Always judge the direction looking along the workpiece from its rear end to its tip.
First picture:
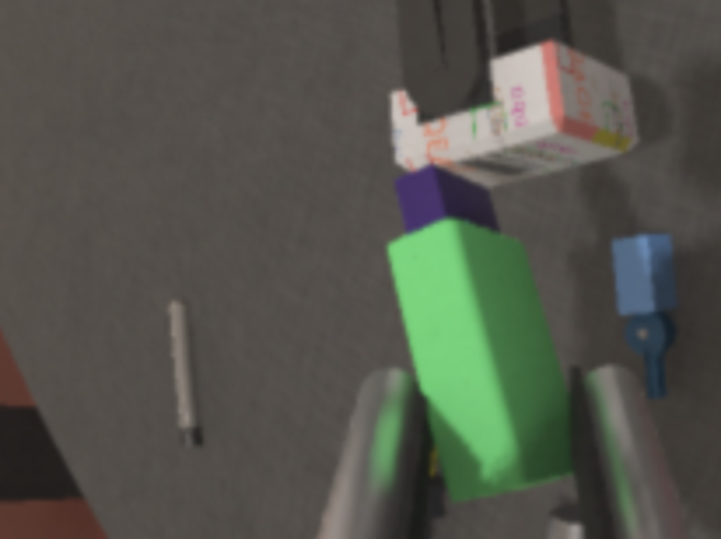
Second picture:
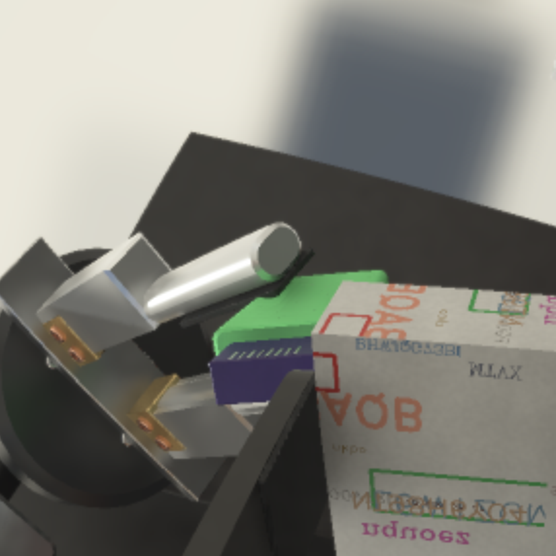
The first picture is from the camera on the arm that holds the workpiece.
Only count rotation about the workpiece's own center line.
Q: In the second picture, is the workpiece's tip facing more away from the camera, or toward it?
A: Toward

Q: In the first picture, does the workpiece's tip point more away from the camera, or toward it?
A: Away

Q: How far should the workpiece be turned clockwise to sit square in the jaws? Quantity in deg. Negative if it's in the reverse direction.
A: 29
